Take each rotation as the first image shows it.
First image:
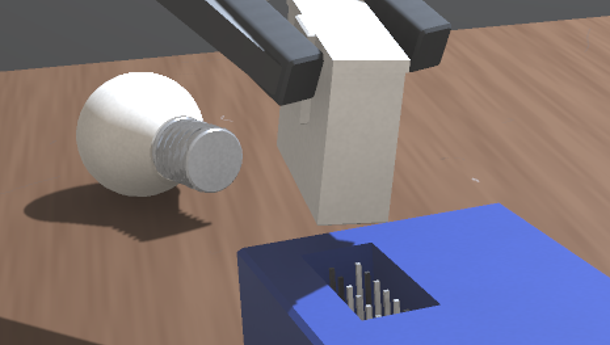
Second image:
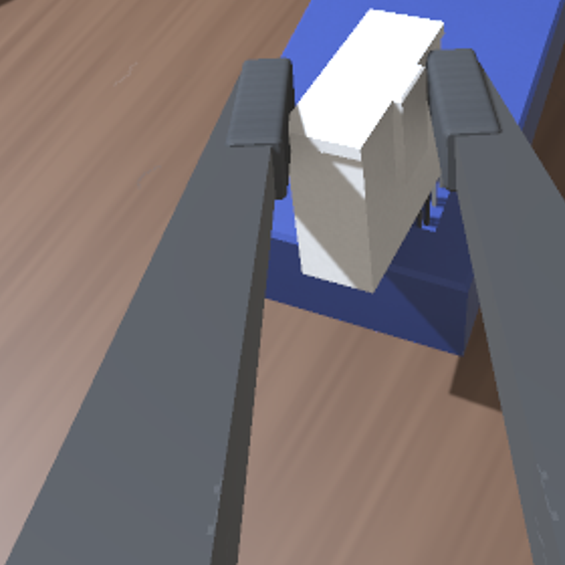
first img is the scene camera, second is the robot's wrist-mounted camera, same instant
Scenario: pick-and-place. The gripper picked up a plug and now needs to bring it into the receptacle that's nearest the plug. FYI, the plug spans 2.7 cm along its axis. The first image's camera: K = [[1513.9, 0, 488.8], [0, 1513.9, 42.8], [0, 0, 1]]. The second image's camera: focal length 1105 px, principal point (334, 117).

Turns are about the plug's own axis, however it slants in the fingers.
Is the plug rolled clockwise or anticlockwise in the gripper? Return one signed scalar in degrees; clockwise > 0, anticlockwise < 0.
25
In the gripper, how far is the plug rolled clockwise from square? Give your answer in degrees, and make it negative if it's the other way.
25
